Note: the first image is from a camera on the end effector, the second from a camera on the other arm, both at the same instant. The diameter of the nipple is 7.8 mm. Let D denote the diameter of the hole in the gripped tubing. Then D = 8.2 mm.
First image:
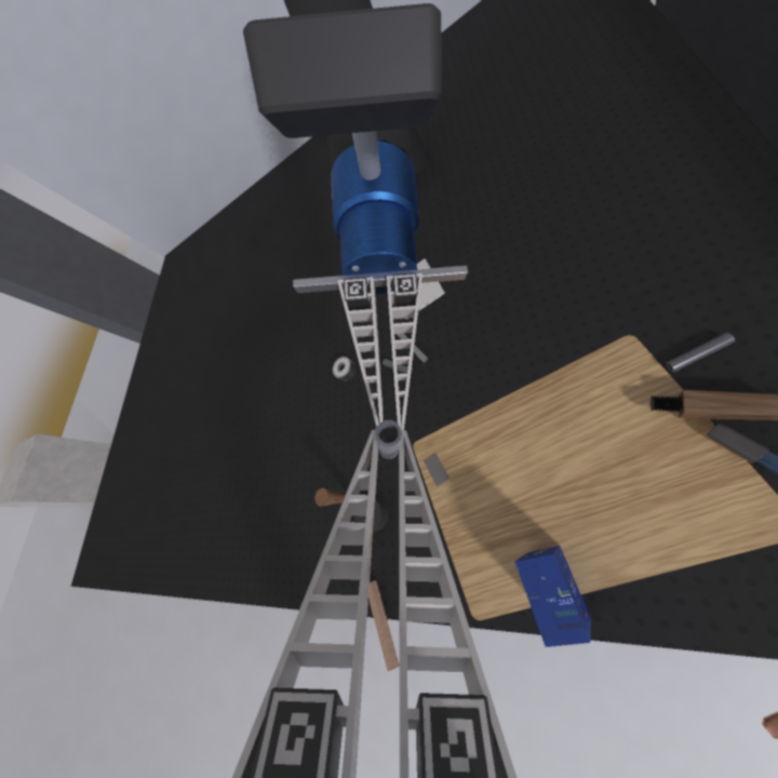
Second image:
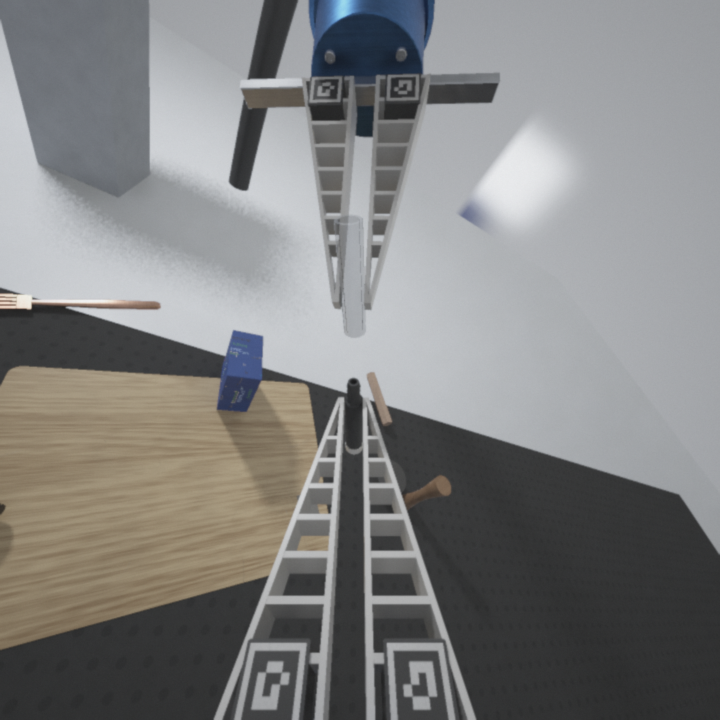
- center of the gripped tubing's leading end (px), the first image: (389, 449)
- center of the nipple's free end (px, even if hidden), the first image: (390, 434)
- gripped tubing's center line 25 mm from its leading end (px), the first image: (388, 443)
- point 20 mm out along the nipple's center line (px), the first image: (389, 429)
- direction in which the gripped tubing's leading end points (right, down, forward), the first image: [0.01, 0.30, 0.95]
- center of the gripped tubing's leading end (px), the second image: (354, 331)
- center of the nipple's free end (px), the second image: (353, 381)
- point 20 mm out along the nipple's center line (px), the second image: (353, 353)
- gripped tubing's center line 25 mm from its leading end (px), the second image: (352, 287)
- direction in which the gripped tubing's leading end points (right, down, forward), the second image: [0.03, 0.72, 0.69]
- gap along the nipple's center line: 24.2 mm
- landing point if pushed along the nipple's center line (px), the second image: (355, 366)
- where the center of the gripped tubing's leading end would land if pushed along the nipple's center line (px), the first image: (390, 452)
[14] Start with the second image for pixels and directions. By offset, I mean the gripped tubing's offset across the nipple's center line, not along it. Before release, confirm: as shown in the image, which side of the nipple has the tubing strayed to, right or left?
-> Right
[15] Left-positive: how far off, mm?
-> -1.0 mm
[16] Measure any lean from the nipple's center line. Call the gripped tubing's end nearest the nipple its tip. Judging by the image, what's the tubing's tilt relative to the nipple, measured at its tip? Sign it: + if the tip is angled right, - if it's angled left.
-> 2.3°
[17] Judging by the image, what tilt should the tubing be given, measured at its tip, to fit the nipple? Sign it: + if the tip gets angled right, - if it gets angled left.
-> -2.3°
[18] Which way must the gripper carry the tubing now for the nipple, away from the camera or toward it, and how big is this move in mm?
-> Toward the camera, 11.9 mm.
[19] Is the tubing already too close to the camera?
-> No
